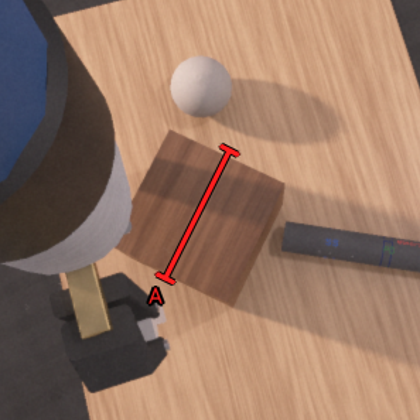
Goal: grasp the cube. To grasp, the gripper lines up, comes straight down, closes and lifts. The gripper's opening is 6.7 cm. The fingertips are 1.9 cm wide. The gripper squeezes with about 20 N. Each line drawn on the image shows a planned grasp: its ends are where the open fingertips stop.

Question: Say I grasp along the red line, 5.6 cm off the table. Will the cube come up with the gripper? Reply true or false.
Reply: true
